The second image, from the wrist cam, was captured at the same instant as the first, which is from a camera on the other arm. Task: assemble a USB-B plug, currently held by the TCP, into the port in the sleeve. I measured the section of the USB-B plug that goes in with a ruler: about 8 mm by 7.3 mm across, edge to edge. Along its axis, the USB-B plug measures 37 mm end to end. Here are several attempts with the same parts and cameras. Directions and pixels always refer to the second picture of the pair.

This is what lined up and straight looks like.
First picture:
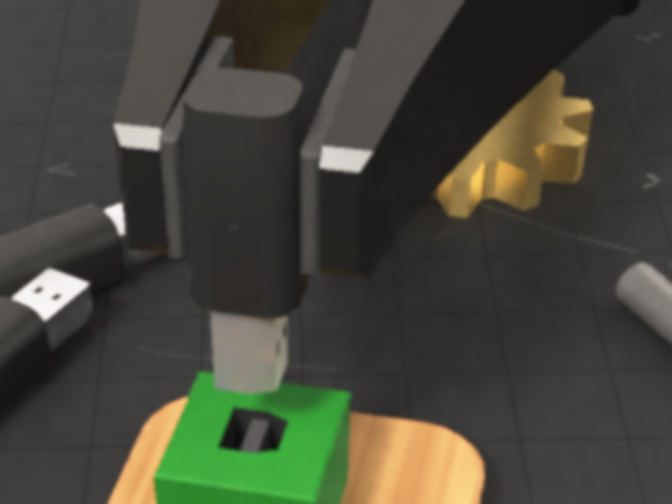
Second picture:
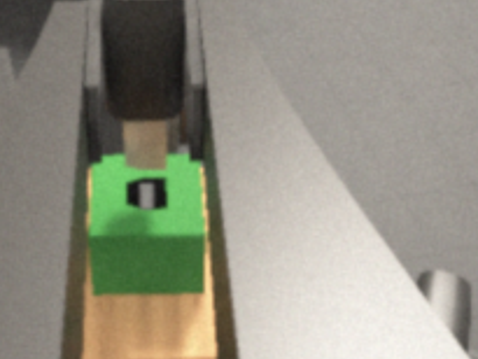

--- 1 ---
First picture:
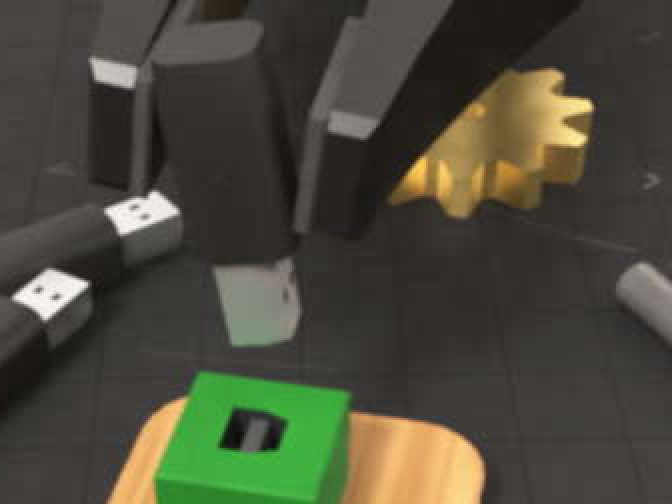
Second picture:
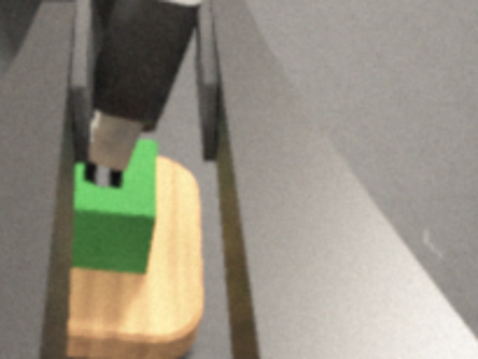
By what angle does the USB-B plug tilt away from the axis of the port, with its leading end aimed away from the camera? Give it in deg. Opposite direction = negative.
-1
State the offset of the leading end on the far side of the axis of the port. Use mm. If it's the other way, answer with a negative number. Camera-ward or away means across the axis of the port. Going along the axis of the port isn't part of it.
-6.9
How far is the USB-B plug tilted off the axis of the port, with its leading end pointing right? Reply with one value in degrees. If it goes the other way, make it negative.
-9
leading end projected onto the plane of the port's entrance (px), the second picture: (100, 197)

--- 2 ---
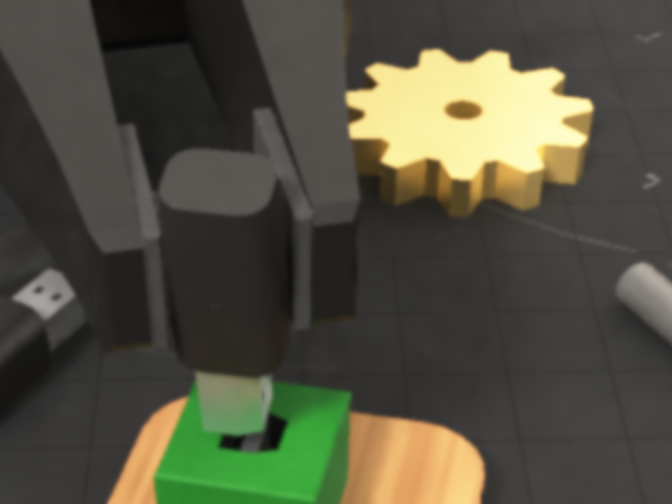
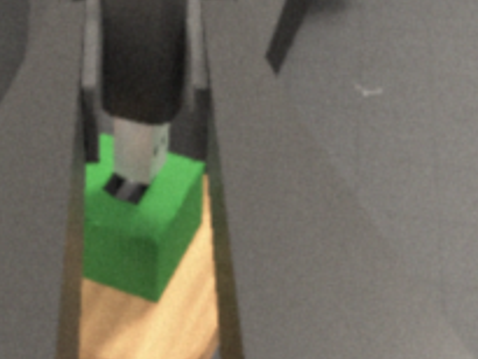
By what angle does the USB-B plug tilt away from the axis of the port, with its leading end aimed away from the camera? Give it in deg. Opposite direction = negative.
-10
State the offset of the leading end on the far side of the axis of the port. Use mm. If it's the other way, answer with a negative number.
-0.1
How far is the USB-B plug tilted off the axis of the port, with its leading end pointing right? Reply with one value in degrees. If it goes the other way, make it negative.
-4
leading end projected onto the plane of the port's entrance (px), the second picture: (138, 184)
